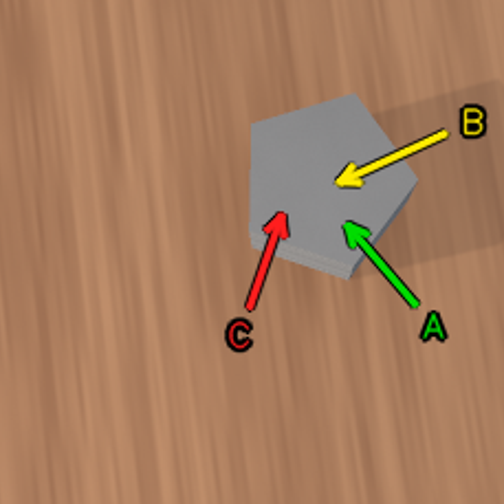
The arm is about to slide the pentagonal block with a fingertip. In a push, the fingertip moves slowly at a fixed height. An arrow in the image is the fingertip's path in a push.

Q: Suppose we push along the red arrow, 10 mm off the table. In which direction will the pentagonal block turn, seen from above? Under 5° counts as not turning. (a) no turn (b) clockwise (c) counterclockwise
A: b

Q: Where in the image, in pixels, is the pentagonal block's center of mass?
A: [323, 189]

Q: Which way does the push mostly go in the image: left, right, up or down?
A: up

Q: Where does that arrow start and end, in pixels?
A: From [249, 307] to [281, 216]
